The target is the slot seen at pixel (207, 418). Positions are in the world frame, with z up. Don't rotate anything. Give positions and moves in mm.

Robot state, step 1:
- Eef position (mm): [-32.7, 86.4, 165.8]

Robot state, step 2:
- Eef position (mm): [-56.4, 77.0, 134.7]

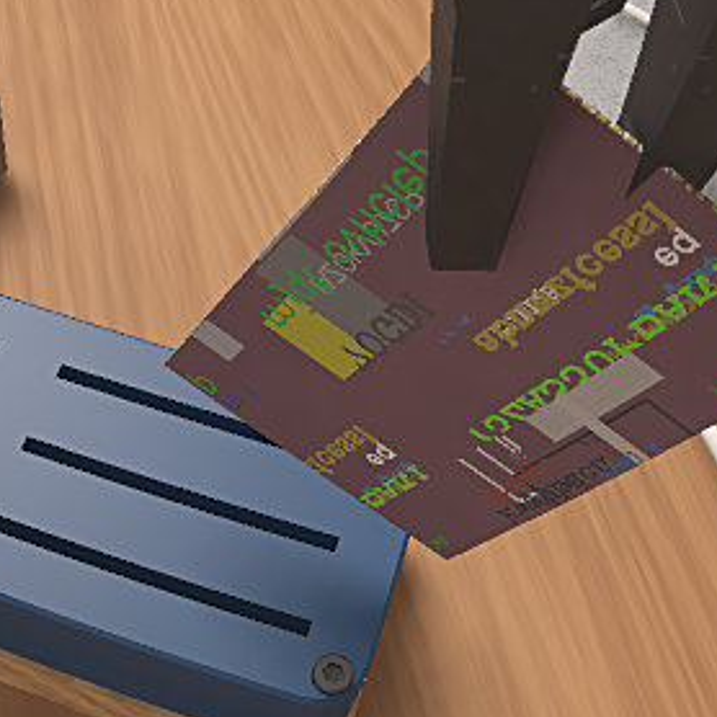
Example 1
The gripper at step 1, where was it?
[-32.7, 86.4, 165.8]
